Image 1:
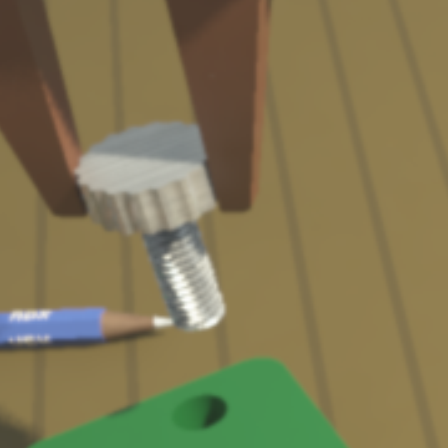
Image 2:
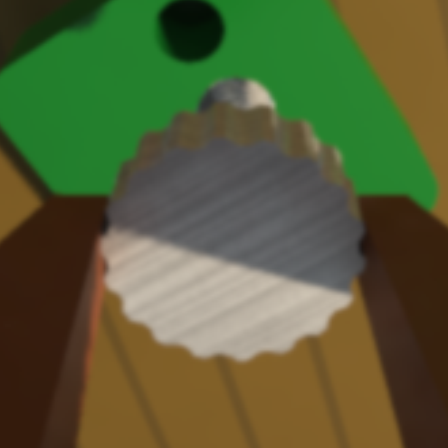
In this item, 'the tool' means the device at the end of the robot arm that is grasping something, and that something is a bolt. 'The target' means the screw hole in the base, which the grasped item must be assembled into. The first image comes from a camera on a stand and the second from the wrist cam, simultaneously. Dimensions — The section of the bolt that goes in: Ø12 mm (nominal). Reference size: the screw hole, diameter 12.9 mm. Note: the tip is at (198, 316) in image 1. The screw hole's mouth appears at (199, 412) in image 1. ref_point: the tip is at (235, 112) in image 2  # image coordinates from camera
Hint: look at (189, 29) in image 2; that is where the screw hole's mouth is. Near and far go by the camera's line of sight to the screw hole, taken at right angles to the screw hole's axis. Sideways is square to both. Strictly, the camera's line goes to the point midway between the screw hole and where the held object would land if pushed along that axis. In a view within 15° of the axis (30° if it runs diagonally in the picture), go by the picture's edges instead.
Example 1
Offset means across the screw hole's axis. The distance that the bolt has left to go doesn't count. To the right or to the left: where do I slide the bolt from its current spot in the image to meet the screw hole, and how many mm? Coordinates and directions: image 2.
To the left, 7.3 mm
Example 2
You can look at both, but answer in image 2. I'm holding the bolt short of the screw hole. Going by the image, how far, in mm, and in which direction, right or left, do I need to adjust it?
7.3 mm, left
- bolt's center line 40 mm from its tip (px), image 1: (146, 161)
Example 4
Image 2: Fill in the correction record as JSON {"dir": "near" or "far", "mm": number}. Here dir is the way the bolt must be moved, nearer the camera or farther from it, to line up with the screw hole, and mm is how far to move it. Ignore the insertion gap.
{"dir": "near", "mm": 3.0}
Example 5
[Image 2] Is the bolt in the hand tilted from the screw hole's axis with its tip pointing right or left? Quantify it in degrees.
right, 2.4°
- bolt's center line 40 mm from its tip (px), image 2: (232, 252)
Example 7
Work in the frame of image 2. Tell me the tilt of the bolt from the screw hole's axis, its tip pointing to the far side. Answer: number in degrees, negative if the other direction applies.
1.4
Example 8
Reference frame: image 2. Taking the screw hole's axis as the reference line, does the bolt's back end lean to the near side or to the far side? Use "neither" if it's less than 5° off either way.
neither
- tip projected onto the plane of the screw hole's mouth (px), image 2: (230, 44)
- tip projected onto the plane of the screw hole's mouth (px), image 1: (228, 419)
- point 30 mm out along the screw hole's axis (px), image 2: (186, 94)
